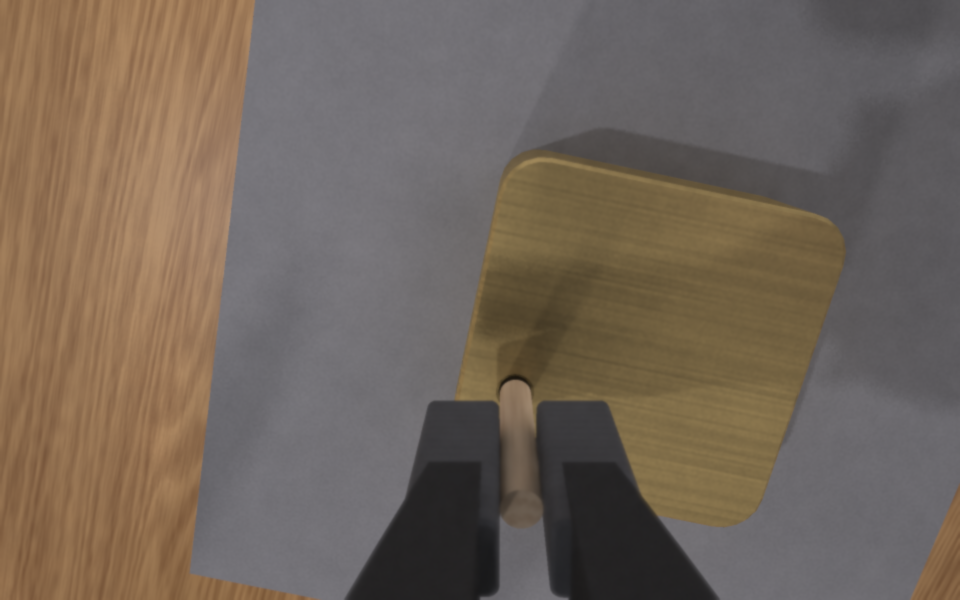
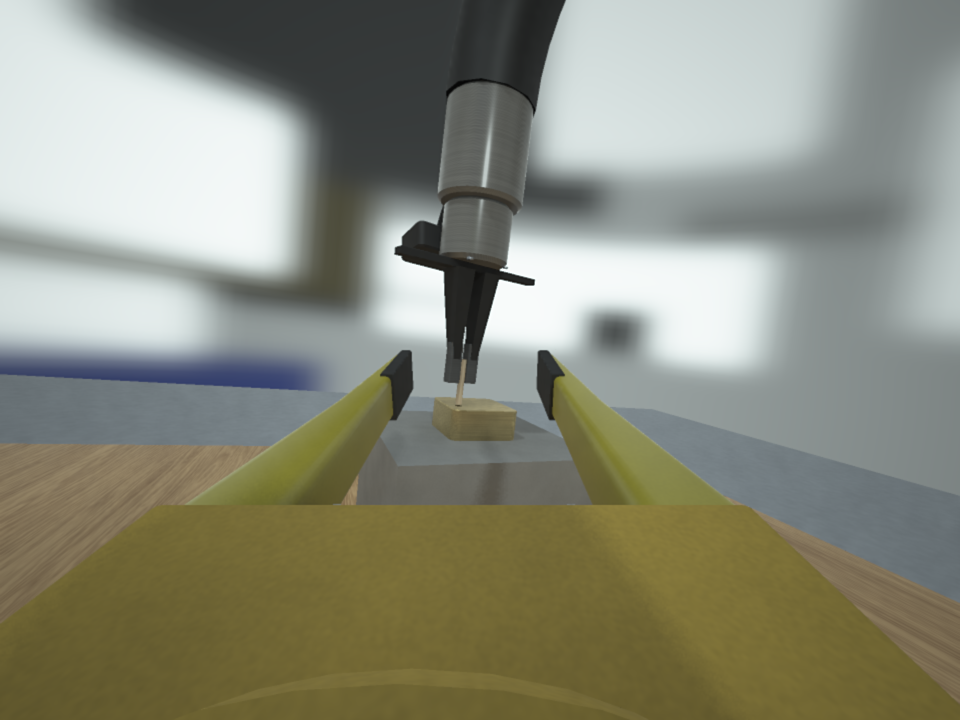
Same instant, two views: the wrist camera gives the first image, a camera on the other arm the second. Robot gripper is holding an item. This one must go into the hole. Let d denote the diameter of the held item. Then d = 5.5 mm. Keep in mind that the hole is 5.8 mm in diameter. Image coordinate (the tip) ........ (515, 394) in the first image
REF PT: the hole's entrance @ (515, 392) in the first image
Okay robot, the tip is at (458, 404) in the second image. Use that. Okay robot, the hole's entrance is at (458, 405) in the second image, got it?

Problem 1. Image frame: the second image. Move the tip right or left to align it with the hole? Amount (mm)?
0.0 mm
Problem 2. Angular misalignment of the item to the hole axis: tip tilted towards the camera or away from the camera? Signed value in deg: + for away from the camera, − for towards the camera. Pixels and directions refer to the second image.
0
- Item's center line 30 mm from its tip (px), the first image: (519, 480)
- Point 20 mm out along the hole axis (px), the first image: (516, 442)
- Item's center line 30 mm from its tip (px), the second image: (462, 368)
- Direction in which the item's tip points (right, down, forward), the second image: [-0.12, 0.99, 0.08]
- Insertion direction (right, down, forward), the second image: [-0.11, 0.99, 0.08]
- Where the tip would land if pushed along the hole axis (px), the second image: (458, 405)
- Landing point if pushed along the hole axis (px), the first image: (515, 391)
